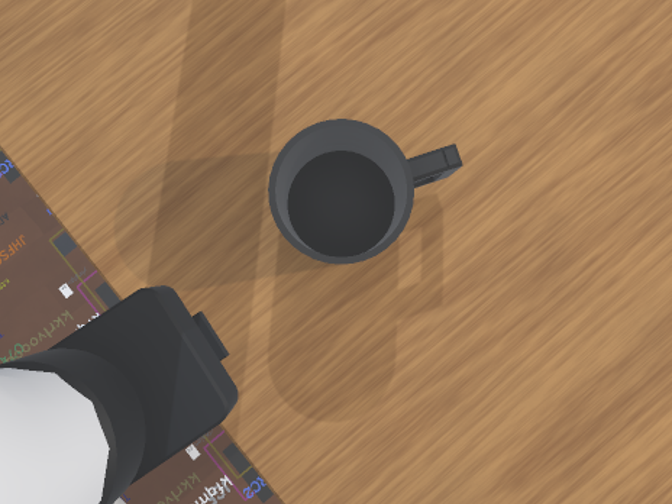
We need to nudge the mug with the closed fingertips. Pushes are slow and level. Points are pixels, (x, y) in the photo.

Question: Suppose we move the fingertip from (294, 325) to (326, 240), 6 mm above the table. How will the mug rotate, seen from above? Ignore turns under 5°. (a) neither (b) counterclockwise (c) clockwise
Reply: a
